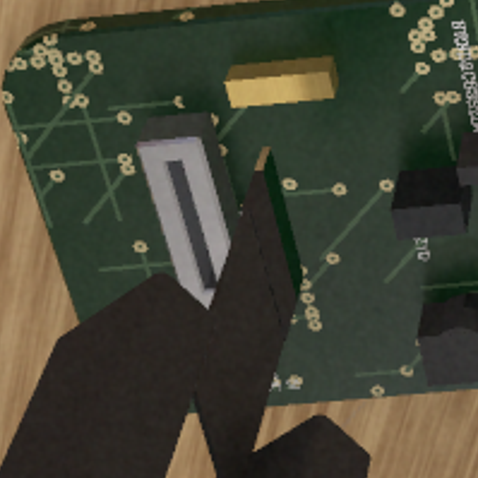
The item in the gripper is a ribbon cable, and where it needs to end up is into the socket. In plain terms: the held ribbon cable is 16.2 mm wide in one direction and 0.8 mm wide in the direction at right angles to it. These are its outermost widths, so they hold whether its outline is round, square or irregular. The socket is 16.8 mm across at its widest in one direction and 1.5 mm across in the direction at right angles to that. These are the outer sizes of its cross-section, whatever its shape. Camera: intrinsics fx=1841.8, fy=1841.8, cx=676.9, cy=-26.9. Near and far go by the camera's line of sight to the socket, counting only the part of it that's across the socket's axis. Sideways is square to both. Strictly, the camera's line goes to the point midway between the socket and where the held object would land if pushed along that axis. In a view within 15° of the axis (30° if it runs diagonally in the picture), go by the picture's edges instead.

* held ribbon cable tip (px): [283, 213]
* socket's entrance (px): [192, 228]
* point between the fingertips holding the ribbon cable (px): [217, 399]
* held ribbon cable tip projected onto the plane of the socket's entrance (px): [296, 173]
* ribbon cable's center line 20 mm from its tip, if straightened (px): [242, 345]
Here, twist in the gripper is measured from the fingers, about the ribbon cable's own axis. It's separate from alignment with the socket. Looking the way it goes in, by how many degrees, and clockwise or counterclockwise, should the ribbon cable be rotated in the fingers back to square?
It should be rotated 31° counterclockwise back to square.
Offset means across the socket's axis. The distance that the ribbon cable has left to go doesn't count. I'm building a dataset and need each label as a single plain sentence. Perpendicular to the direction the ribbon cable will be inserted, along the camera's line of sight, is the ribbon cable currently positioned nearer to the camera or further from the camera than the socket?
It is positioned nearer to the camera.
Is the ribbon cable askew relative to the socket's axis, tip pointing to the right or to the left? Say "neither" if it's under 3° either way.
neither
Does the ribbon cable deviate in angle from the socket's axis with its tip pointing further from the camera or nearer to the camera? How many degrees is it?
0°
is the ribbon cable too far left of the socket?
no
